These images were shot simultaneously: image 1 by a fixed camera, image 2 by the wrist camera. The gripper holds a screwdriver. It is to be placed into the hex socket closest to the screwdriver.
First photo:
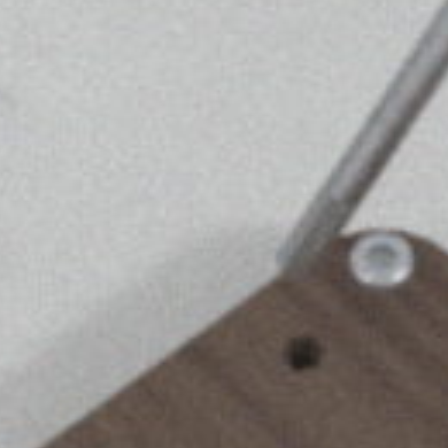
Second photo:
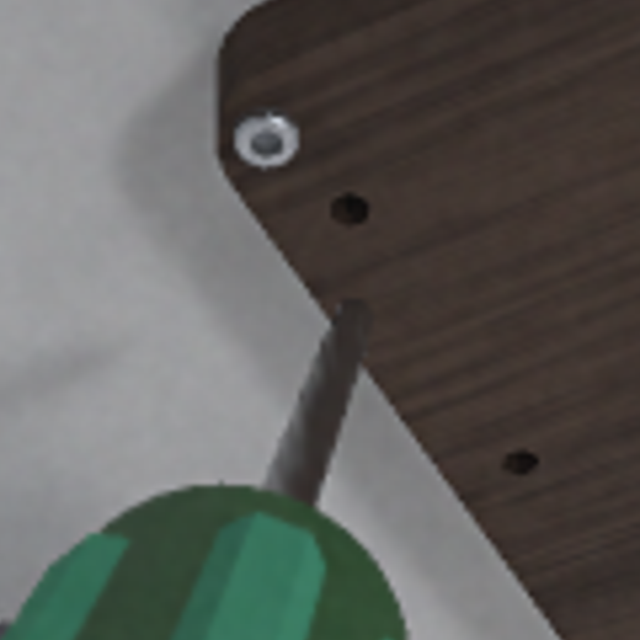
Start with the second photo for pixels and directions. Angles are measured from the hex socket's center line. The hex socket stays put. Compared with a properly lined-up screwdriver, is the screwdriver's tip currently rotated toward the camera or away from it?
The tip is rotated 32° away from the camera.

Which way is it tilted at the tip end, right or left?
right
